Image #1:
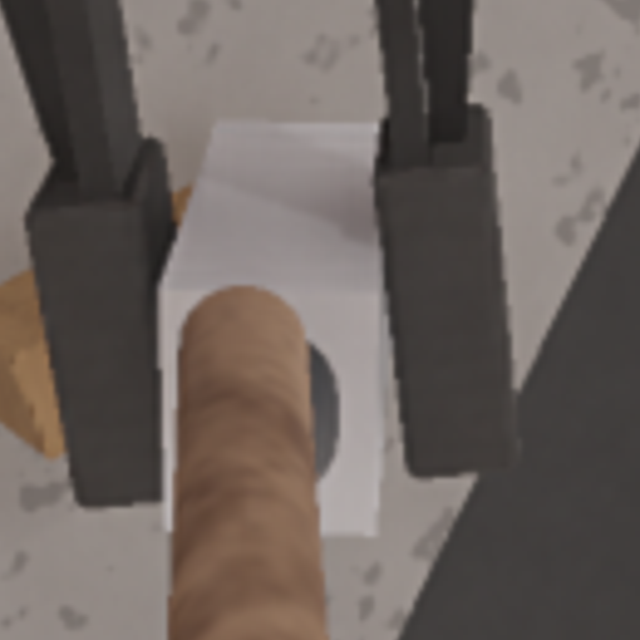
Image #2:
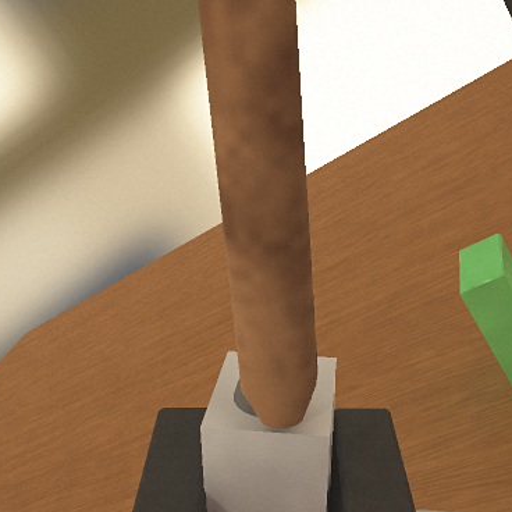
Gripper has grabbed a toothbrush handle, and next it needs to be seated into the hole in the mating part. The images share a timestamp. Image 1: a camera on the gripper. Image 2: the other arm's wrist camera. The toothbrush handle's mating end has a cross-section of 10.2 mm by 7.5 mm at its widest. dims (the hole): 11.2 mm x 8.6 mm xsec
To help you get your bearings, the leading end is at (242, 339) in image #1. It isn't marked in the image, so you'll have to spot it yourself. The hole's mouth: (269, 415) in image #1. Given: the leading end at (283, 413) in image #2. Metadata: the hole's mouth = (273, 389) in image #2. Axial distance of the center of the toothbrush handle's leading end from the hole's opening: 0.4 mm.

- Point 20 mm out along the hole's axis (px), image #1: (243, 548)
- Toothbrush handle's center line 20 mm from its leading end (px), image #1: (244, 484)
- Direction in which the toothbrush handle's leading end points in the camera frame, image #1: [-0.05, -0.50, 0.87]
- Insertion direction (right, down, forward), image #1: [0.03, -0.45, 0.89]
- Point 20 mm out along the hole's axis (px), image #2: (273, 217)
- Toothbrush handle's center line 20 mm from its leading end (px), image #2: (267, 227)
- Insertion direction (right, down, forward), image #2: [0.01, 0.88, 0.48]
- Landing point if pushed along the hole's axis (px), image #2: (283, 416)
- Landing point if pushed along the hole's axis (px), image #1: (243, 337)
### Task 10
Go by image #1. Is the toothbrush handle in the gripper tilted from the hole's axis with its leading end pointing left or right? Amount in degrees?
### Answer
Left, 5 deg
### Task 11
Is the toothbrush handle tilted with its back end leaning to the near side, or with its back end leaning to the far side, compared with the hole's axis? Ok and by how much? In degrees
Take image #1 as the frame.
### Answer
Far side, 2 deg
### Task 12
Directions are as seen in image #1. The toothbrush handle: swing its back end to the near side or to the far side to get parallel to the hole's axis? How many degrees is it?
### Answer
Near side, 2 deg
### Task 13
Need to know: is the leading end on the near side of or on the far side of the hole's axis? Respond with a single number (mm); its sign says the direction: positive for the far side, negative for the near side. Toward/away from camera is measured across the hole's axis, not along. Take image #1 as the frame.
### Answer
-5
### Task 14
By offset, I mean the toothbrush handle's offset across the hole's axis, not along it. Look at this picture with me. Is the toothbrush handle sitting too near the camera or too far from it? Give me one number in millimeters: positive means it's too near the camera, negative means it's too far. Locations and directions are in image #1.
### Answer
+5 mm
